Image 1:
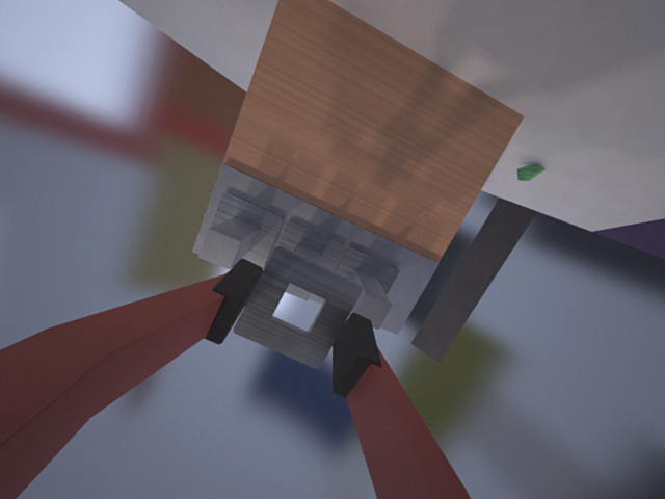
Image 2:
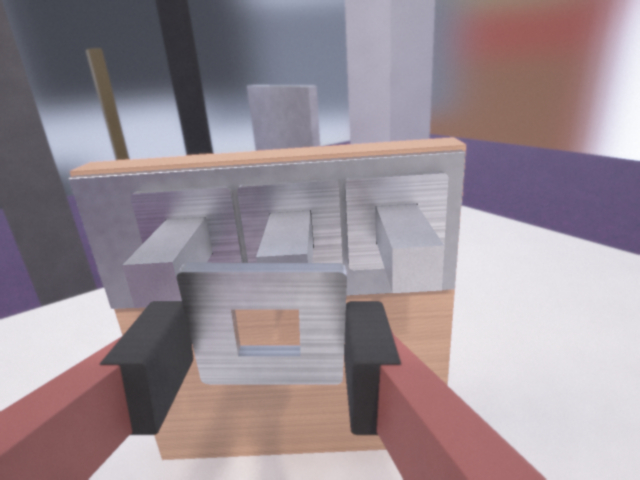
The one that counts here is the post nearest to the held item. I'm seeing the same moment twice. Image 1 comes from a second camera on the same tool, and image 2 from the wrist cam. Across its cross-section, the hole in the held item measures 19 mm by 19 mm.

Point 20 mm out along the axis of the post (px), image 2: (279, 308)
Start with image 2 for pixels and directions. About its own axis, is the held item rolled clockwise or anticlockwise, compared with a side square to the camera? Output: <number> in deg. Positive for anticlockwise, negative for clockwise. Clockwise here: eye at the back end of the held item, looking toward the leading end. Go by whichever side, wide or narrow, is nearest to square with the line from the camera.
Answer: 10
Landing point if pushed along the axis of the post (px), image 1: (303, 284)
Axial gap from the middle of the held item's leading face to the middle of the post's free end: 27.7 mm
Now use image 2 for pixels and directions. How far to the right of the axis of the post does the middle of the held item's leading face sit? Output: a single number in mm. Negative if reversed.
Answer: -2.3
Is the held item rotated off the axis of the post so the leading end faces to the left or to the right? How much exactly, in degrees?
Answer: 2° left
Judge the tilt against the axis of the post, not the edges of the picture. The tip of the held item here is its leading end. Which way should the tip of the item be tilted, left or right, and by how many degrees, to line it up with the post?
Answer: Right, 2 degrees
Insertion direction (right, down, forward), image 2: [0.00, -0.40, 0.92]
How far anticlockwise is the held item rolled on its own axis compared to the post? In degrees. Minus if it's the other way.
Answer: -4
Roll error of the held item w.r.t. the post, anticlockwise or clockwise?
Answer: Clockwise
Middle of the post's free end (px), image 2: (284, 277)
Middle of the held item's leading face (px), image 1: (299, 306)
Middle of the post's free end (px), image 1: (299, 282)
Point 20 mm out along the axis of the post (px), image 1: (296, 297)
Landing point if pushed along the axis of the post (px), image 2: (277, 278)
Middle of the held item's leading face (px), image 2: (268, 323)
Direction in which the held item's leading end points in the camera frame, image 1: [-0.12, -0.12, 0.99]
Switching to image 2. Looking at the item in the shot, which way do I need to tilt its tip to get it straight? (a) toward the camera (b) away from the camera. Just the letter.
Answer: b
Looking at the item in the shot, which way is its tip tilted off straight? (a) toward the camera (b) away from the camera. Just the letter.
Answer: a
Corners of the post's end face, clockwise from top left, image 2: (256, 256), (307, 253), (311, 297), (262, 300)
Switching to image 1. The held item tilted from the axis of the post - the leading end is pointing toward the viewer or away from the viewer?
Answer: Away
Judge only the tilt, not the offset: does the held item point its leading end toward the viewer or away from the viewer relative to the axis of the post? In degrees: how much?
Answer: 9° away
